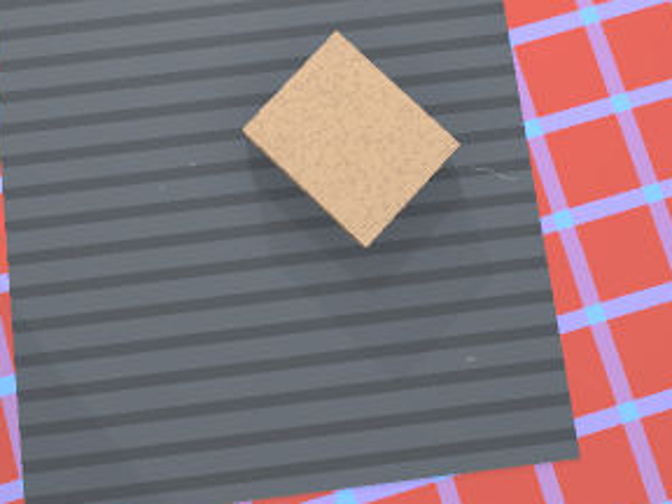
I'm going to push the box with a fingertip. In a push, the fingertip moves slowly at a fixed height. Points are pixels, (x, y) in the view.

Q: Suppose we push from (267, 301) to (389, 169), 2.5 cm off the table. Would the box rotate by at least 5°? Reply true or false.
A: true
